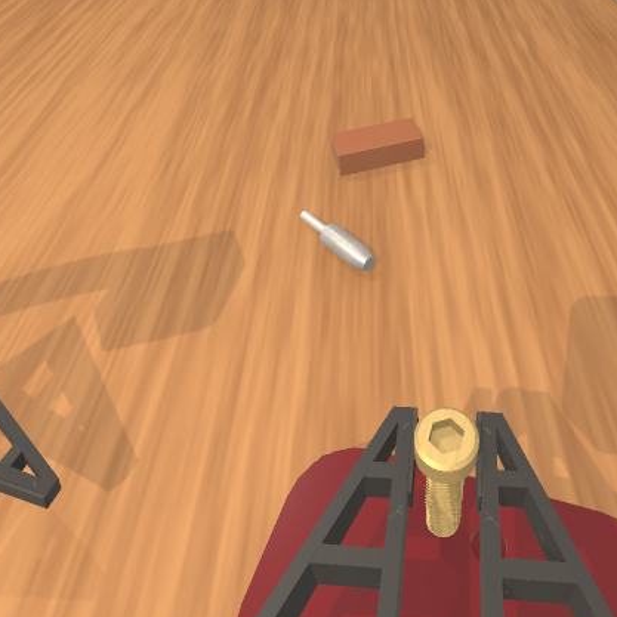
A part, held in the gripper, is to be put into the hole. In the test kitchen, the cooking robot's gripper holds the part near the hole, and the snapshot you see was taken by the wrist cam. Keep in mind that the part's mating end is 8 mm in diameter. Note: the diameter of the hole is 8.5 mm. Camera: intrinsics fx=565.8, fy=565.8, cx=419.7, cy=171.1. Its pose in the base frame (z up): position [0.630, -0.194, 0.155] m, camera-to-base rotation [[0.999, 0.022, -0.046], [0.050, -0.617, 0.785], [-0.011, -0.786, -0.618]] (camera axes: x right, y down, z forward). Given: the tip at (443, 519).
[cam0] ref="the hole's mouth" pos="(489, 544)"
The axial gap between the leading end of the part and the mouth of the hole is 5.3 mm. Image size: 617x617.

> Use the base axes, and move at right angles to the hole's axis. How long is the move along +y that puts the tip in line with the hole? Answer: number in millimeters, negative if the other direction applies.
-3

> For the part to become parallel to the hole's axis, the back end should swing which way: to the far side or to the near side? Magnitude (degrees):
0°

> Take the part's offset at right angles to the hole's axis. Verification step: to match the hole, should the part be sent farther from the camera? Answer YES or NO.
NO

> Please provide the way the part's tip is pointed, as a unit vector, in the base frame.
[0.00, -0.01, -1.00]

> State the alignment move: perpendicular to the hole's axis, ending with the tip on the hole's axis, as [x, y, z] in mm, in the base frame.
[10.7, -2.8, 0.0]

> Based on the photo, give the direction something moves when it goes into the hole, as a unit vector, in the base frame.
[0.00, 0.00, -1.00]

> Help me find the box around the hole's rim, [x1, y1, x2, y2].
[470, 523, 507, 565]

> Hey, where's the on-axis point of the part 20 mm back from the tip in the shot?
(444, 479)

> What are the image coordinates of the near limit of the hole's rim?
(487, 565)

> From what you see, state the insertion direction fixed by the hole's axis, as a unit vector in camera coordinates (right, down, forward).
[0.01, 0.79, 0.62]

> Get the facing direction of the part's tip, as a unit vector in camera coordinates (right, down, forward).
[0.01, 0.79, 0.61]

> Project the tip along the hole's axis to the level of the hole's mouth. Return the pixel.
(442, 528)
